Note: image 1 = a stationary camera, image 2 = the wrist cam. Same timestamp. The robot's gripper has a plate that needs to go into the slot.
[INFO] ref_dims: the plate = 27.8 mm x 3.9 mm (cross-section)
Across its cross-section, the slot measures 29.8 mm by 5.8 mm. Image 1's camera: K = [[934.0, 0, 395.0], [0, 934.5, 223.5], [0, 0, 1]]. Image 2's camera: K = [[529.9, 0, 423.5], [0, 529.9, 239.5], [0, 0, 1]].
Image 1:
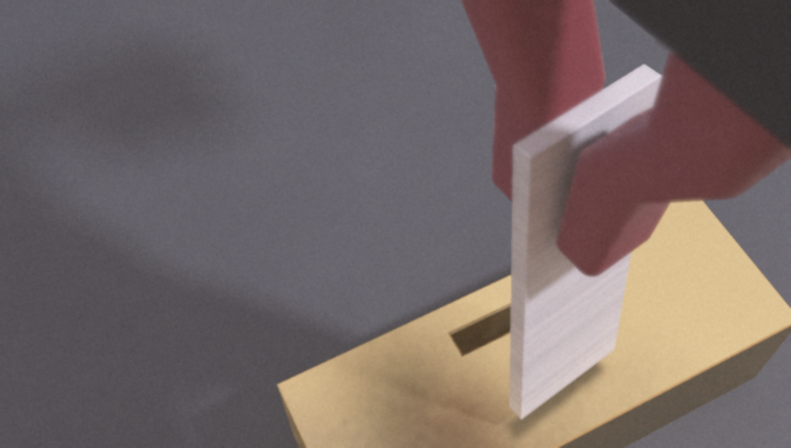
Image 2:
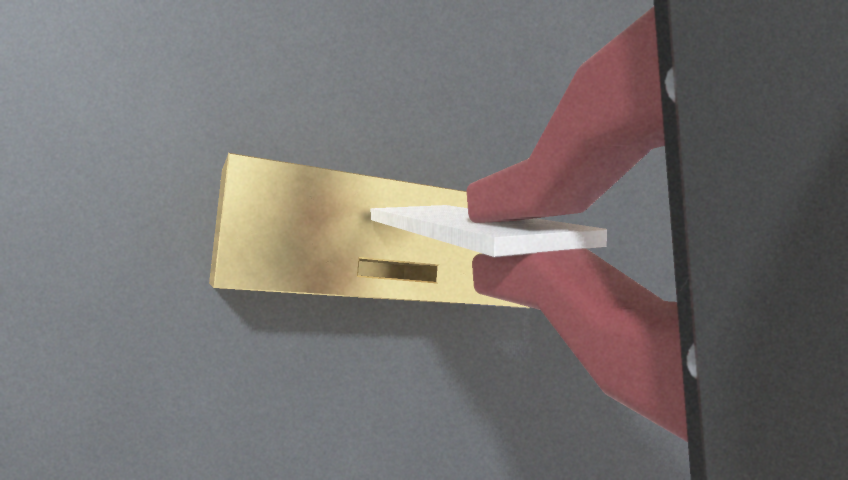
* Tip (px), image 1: [562, 378]
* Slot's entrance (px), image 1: [511, 317]
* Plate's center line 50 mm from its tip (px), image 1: [576, 237]
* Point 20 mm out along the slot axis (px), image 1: [520, 277]
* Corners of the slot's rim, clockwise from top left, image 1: [450, 333], [558, 282], [571, 301], [462, 353]
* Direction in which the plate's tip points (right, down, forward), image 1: [0.09, 0.64, 0.76]
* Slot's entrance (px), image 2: [399, 270]
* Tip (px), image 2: [409, 212]
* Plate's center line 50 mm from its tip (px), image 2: [479, 226]
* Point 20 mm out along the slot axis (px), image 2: [422, 271]
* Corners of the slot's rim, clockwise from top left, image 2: [360, 258], [438, 266], [437, 282], [358, 275]
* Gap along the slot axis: 6 mm
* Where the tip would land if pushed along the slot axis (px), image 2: [403, 213]
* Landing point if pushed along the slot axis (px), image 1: [559, 387]
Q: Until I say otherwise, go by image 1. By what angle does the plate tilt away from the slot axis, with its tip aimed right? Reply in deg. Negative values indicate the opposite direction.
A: 6.4
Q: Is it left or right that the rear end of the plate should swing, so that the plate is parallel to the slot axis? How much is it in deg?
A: Right, 6.4°
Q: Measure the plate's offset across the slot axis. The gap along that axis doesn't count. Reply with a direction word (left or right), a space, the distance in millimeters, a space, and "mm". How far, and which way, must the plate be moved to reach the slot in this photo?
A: left 15 mm
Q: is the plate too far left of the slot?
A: no
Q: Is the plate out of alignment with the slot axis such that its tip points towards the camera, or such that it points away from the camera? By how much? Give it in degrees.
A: Towards, 6.6°
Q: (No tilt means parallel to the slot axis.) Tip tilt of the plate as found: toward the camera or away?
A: As found, the tip is tilted 6.6° toward the camera.
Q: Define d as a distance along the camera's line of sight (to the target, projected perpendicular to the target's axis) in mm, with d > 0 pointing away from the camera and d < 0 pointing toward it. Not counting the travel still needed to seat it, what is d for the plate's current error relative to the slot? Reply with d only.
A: -14
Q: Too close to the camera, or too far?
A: Too close.
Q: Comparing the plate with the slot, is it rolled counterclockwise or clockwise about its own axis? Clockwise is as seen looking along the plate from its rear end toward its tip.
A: Counterclockwise
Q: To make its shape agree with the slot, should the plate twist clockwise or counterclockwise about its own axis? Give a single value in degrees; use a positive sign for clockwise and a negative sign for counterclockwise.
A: 9.9
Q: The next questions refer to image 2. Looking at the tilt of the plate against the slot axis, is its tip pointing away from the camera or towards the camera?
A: Away
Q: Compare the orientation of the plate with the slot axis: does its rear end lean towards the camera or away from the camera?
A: Towards
